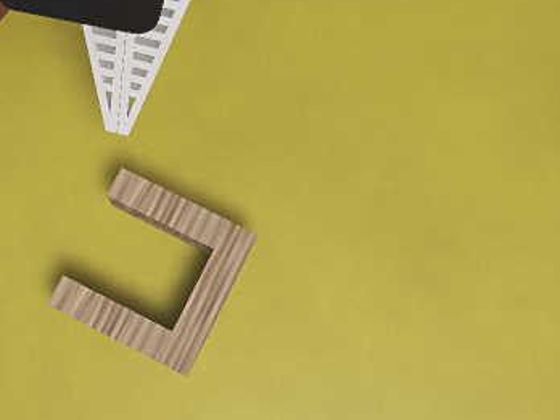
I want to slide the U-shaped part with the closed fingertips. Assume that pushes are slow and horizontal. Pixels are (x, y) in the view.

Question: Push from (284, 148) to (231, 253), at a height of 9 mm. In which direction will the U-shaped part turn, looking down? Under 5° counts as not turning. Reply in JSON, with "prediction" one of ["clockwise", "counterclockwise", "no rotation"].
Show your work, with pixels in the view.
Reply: In the view, it goes mostly down.
The center of mass is at (166, 278).
The push's line passes right of the center of mass.
Pushing down, right of the center of mass, turns it clockwise.
Answer: {"prediction": "clockwise"}
